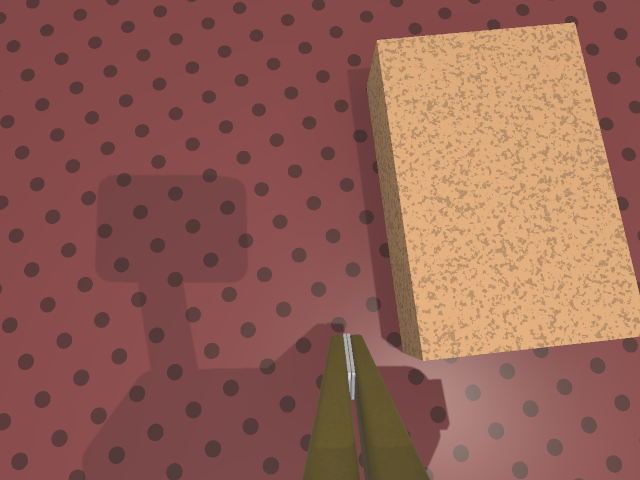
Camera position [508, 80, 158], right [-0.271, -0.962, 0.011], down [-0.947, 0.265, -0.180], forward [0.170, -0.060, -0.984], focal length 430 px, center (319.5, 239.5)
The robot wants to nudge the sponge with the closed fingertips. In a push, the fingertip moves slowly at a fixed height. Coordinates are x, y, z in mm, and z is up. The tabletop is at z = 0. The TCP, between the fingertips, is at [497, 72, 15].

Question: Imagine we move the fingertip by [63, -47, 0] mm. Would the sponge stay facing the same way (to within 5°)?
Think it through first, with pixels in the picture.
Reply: The push goes from [346, 345] to [423, 133].
In the picture, it goes mostly up.
The center of mass is at [486, 192].
The push's line passes left of the center of mass.
Pushing up, left of the center of mass, turns it clockwise.
Answer: No.

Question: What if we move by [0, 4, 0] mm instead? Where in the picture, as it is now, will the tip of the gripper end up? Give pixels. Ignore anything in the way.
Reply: [334, 347]
